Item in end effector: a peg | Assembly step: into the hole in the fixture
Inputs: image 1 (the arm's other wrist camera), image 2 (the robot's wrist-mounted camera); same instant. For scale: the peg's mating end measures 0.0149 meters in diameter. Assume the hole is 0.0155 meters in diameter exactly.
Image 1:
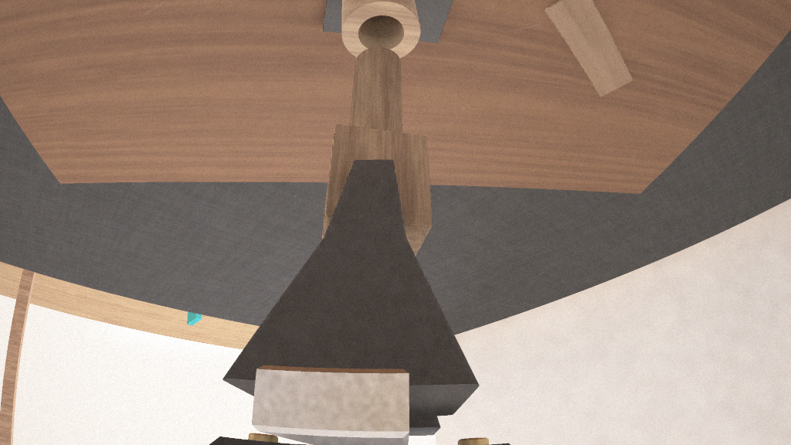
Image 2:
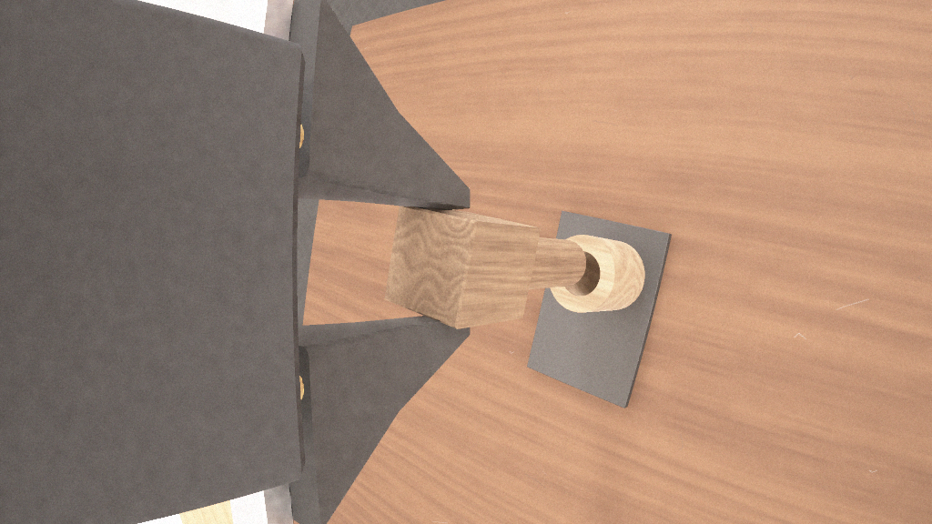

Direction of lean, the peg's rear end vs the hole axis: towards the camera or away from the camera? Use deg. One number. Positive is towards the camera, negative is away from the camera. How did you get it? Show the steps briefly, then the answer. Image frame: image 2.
Tip at x=565, y=262
50 mm back along its center line: x=469, y=263
If it were straight, that would be at x=457, y=253
The difference has a component of 12.4 px towards the camera
At about 3.03 px/mm, that's 12.4 / 3.03 = 4.1 mm
Its rear end leans asin(4.1 / 50) = 5° that way, so its tip points away from the camera
Answer: 5
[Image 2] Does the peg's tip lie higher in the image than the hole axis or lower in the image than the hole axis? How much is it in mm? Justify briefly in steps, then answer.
Tip at x=565, y=262, hole at x=580, y=273
Gap along the axis ≈ 13.0 mm
Pushed straight in, it lands at x=585, y=264
Its miss has a component of 9.1 px up in the image
Scale that way ≈ 2.93 px/mm
Offset = 9.1 / 2.93 = 3.1 mm
Answer: 3.1 mm higher
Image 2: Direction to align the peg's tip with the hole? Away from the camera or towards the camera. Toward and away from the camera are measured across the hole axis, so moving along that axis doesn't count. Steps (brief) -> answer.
Image 2: tip at x=565, y=262, hole at x=580, y=273
Image 1: tip at x=378, y=65, hole at x=381, y=33
Let g be the gap along the axis, d the offset away from image 2's camera, and s the offset downward in image 2
s ≈ -3.1 mm
In image 2 it looks 5.0 mm out along the axis: 0.5 g + 0.87 d + 0.02 s = 5.0
In image 1 it looks -1.9 mm across the axis (right is positive): 1.0 d + 0.09 s = -1.9
Solving: g = 12.9 mm, d = -1.6 mm
Answer: away
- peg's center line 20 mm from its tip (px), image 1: x=376, y=107
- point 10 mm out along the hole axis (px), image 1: x=383, y=51
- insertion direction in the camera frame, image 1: [-0.08, -0.88, 0.48]
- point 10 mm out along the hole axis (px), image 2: x=565, y=272
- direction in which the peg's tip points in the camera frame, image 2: [0.62, 0.00, 0.79]
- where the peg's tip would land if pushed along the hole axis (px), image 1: x=376, y=41
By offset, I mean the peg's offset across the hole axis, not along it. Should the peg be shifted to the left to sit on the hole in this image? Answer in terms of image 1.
No
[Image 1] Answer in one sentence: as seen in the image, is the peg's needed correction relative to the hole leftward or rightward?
Its needed correction is rightward.
